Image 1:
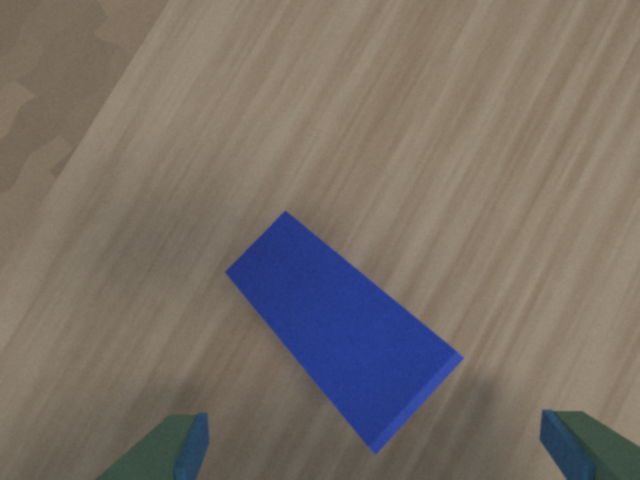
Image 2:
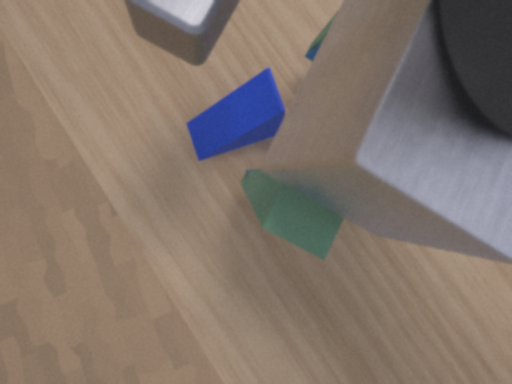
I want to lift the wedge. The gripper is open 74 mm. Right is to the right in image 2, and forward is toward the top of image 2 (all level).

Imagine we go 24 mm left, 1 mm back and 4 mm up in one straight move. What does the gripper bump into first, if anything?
Nothing
